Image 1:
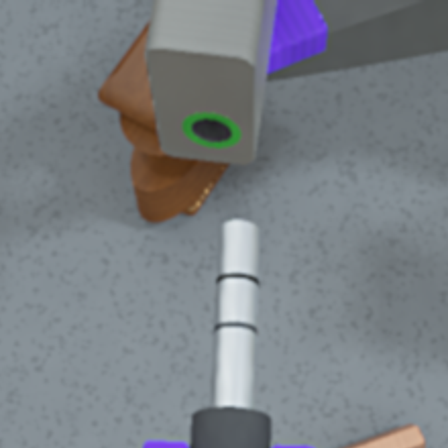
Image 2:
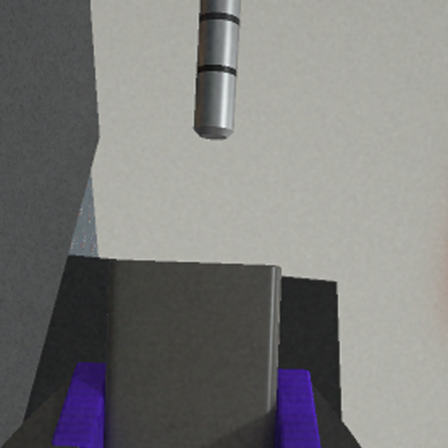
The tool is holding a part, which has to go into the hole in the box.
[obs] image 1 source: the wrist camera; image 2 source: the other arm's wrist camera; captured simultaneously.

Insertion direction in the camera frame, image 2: [-0.03, 1.00, 0.04]
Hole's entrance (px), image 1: (211, 130)
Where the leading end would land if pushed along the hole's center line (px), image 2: (209, 262)
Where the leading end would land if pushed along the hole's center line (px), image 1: (256, 109)
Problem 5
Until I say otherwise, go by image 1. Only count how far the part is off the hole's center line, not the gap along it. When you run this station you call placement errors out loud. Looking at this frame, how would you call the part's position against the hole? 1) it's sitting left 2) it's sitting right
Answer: 2
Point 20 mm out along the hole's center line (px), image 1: (194, 244)
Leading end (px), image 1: (240, 226)
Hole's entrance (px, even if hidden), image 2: (167, 266)
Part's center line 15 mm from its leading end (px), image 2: (218, 36)
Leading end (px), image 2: (213, 136)
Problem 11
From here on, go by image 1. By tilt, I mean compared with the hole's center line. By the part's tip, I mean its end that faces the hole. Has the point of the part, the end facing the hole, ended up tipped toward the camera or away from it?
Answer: Away from it
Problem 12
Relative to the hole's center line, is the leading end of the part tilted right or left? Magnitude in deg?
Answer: Left, 5.0 degrees
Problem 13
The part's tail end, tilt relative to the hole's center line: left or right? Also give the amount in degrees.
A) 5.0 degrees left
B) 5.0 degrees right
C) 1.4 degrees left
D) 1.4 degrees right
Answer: B
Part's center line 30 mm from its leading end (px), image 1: (231, 419)
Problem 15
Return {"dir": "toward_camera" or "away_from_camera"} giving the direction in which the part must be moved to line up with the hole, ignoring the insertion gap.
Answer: {"dir": "away_from_camera"}
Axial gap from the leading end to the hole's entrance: 19.7 mm
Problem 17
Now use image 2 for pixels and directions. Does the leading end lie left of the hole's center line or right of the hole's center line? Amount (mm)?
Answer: Right, 6.8 mm
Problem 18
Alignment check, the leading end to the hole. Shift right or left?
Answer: Left
